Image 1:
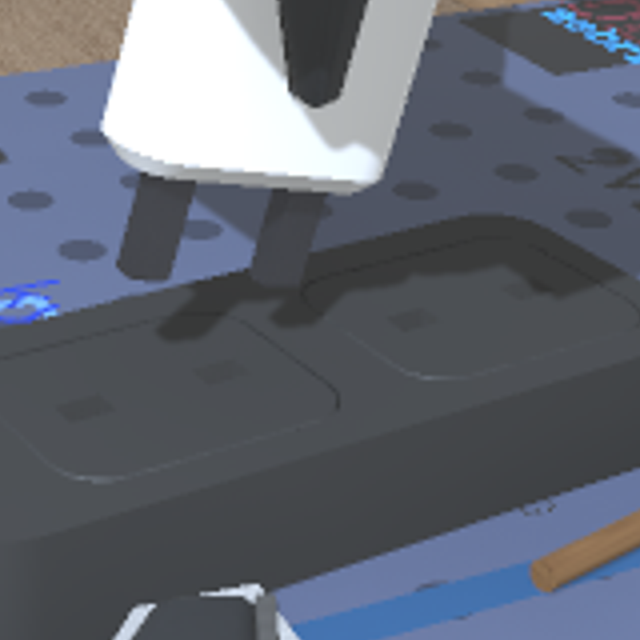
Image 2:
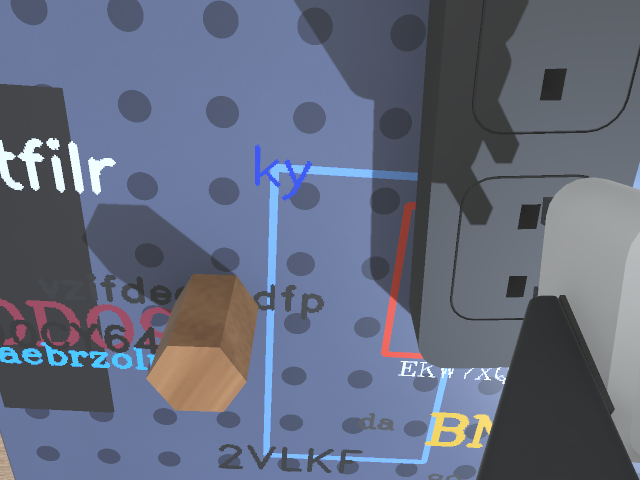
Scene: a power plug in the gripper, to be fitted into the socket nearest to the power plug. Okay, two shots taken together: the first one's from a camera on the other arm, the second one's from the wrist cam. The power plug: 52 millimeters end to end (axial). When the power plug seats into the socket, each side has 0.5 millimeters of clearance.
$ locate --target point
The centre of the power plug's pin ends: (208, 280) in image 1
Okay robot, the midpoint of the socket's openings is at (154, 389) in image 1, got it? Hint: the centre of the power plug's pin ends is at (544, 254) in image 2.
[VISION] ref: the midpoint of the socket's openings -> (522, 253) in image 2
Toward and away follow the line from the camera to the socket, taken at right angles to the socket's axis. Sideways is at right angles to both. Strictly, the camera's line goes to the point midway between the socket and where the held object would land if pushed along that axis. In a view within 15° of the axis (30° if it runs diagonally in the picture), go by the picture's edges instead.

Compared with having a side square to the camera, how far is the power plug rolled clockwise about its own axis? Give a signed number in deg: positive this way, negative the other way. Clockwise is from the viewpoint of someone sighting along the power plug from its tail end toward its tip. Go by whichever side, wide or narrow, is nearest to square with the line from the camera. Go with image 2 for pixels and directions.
-35
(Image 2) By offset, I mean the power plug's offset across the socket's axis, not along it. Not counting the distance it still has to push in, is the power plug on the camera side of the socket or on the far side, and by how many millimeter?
On the camera side, 7.3 mm.
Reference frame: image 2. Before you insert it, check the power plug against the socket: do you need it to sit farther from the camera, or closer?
Farther
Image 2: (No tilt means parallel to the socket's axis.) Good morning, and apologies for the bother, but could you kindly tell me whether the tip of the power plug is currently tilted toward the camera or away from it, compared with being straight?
Away
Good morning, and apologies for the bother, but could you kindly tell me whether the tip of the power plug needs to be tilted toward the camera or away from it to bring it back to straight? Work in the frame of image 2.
Toward
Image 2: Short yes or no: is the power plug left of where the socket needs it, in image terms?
No
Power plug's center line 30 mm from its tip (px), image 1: (268, 71)
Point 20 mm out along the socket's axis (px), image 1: (159, 259)
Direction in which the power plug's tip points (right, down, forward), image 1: [-0.25, 0.90, 0.36]
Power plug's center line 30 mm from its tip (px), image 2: (606, 299)
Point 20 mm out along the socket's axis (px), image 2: (548, 296)
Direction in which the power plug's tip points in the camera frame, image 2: [0.00, -0.26, 0.97]
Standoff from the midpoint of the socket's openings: 14.7 mm
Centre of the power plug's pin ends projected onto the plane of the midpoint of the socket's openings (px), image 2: (525, 225)
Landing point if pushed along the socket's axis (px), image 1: (203, 374)
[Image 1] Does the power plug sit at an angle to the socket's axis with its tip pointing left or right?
Left
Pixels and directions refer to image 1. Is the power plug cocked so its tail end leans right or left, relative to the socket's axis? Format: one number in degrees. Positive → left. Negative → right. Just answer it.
-13
